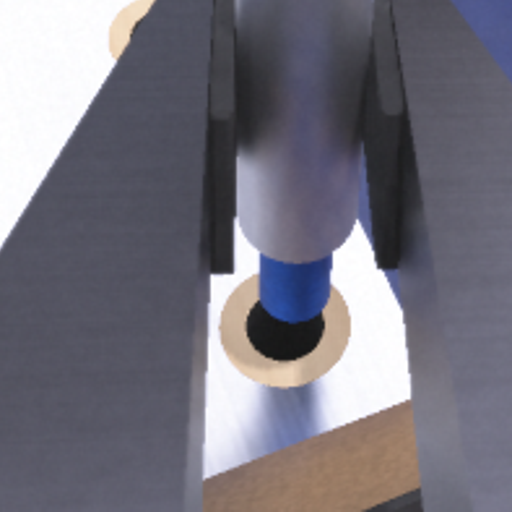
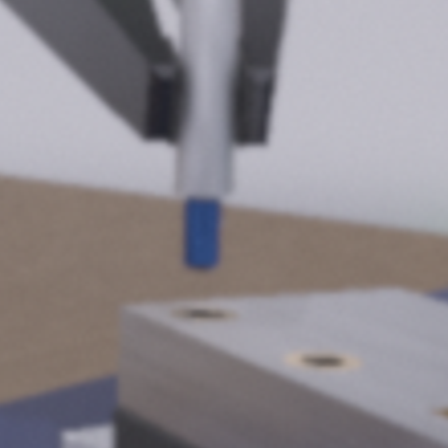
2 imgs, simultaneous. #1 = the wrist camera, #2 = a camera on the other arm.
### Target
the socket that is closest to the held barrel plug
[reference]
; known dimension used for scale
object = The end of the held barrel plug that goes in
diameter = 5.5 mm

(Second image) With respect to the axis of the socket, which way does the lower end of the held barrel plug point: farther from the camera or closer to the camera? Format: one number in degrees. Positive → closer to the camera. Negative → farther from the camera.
1

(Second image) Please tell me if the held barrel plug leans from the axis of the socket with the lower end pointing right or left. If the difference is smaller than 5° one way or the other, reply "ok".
ok

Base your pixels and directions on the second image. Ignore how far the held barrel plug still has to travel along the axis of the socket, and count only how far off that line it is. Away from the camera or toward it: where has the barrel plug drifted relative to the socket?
Away from it

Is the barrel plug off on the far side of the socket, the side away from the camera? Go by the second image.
Yes

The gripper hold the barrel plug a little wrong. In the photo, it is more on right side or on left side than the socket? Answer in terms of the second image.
Left side

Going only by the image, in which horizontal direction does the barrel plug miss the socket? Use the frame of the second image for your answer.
Leftward
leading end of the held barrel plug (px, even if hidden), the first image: [294, 294]
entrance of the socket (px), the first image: [285, 325]
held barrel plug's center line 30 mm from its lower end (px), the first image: [303, 35]
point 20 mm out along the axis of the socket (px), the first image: [288, 168]
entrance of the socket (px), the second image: [204, 314]
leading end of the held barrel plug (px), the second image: [200, 268]
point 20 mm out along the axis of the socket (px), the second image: [210, 178]
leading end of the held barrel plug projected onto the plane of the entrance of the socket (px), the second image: [198, 312]
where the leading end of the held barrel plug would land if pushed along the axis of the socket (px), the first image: [293, 342]
